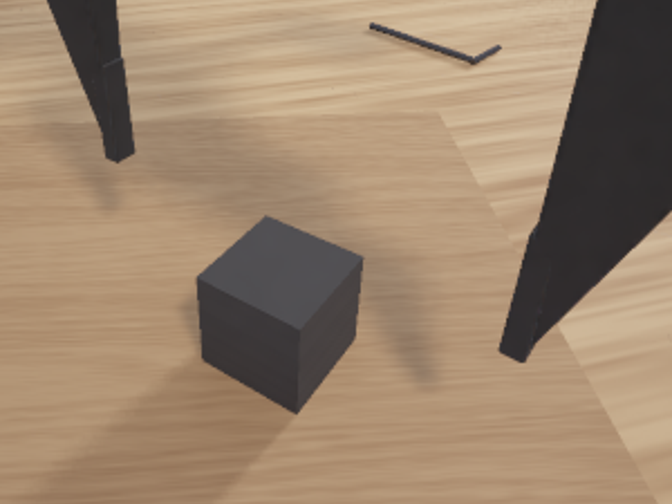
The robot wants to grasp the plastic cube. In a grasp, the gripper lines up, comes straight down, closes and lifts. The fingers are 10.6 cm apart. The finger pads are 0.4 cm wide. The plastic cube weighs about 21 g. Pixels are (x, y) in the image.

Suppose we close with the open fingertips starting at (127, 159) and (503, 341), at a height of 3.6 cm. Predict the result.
The fingers miss it, and close on air.
